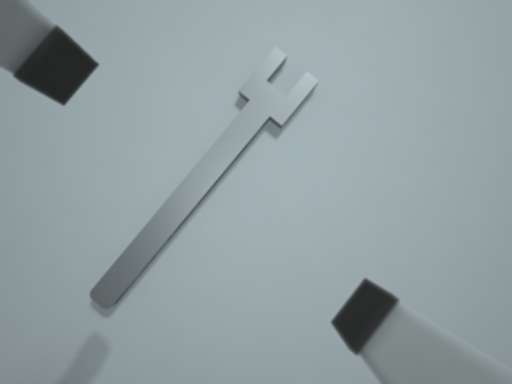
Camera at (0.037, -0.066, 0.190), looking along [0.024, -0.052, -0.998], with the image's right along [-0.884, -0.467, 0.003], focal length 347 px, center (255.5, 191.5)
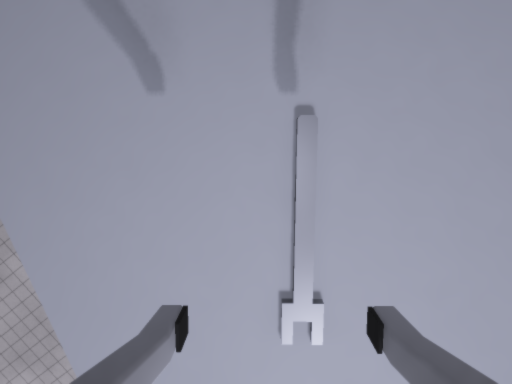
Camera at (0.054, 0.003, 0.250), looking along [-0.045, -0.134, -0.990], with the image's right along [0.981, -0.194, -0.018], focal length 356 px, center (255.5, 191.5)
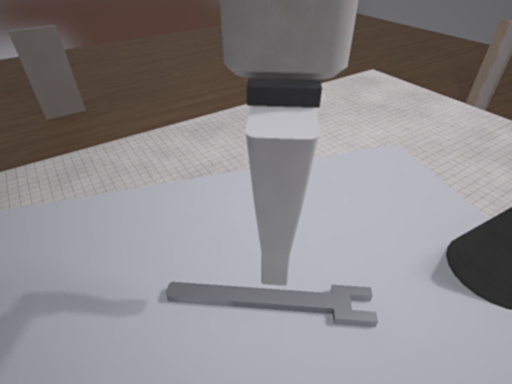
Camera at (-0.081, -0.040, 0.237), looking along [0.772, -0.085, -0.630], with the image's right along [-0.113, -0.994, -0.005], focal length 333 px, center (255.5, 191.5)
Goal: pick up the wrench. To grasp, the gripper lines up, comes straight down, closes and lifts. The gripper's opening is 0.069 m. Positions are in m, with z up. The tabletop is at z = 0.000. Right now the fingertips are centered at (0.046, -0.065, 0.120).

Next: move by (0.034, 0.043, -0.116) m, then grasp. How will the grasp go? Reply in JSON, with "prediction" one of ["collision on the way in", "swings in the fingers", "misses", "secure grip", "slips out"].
{"prediction": "secure grip"}
